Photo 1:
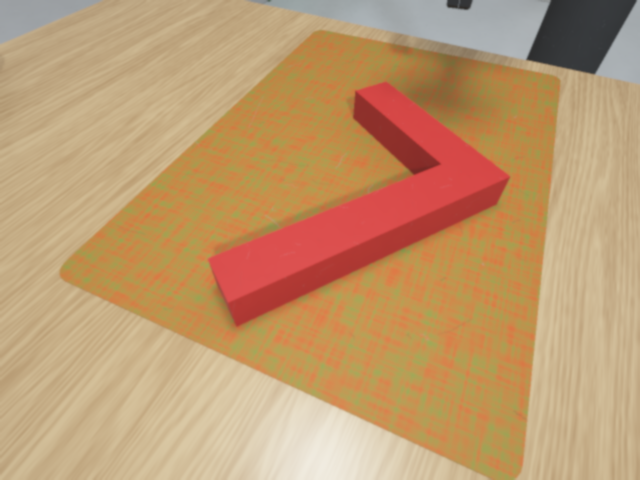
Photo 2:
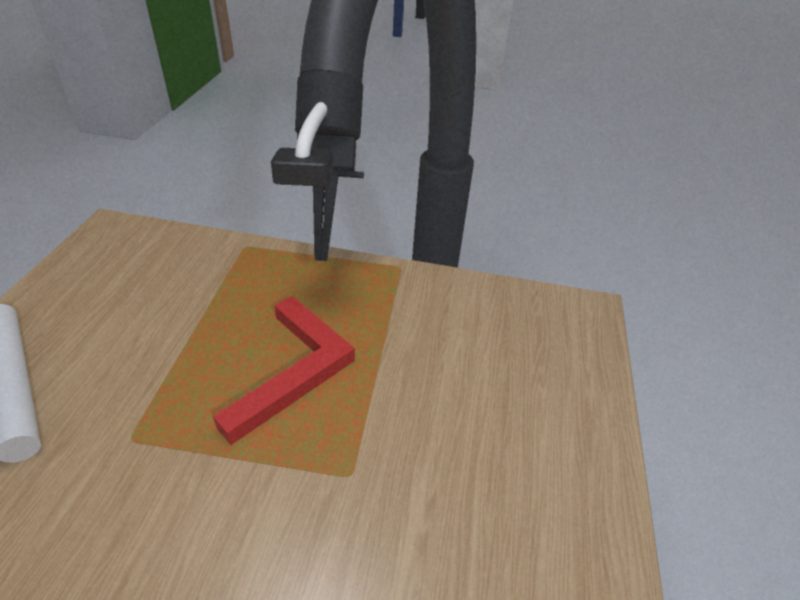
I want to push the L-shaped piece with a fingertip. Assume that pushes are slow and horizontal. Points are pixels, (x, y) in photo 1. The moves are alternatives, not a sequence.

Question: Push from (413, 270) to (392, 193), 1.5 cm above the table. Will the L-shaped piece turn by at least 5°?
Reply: No.

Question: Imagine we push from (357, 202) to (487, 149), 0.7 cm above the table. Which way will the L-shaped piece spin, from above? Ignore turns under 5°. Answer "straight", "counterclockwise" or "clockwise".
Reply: straight

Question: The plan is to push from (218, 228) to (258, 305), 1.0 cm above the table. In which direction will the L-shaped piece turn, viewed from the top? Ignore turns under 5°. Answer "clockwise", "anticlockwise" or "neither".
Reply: anticlockwise

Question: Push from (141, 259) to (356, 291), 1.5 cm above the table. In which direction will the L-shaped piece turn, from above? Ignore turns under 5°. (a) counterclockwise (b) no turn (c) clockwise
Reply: a

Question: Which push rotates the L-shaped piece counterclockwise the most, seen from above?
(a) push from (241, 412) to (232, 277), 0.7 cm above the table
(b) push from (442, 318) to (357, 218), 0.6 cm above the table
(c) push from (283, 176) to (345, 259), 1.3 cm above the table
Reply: (c)

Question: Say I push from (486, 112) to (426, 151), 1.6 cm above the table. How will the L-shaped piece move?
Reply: It slides along with almost no turn.
